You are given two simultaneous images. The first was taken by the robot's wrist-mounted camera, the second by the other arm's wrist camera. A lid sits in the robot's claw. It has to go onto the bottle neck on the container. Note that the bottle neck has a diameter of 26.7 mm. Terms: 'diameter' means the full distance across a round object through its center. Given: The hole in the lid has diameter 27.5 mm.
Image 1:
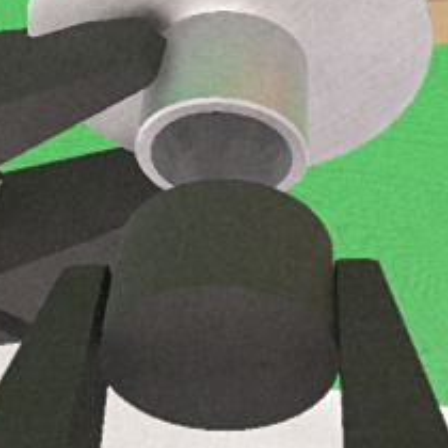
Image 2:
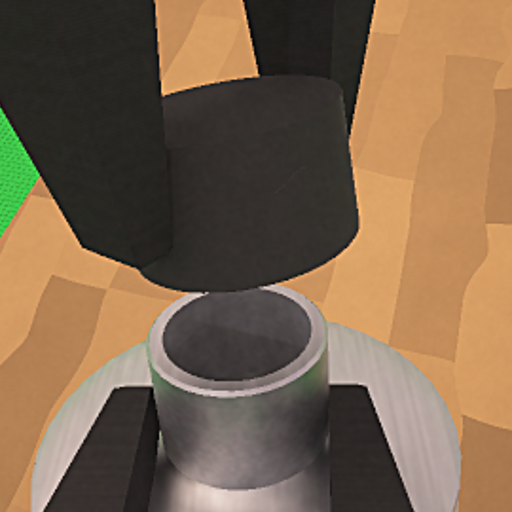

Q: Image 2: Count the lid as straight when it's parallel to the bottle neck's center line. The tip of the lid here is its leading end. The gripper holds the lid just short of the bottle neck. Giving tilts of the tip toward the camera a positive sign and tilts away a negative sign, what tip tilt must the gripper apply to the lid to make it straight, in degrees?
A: -8.0°
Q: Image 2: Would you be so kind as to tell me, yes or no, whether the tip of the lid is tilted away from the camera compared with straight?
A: No
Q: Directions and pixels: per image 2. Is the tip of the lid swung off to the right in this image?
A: Yes.
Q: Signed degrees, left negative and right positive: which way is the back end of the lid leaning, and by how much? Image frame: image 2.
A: -6.1°
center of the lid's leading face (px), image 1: (226, 255)
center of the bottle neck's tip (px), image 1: (221, 158)
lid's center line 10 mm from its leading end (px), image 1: (222, 311)
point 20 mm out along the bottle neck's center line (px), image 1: (212, 272)
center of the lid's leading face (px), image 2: (248, 238)
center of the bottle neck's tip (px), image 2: (237, 330)
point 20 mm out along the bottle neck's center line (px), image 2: (225, 212)
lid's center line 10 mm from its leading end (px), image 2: (234, 169)
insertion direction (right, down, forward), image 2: [0.03, 0.85, 0.53]
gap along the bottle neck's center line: 15.9 mm
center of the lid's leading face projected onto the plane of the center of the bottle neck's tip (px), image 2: (255, 330)
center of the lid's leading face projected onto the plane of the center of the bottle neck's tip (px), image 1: (233, 167)
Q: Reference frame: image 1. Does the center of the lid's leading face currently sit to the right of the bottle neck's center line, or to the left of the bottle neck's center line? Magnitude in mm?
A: right, 1.9 mm
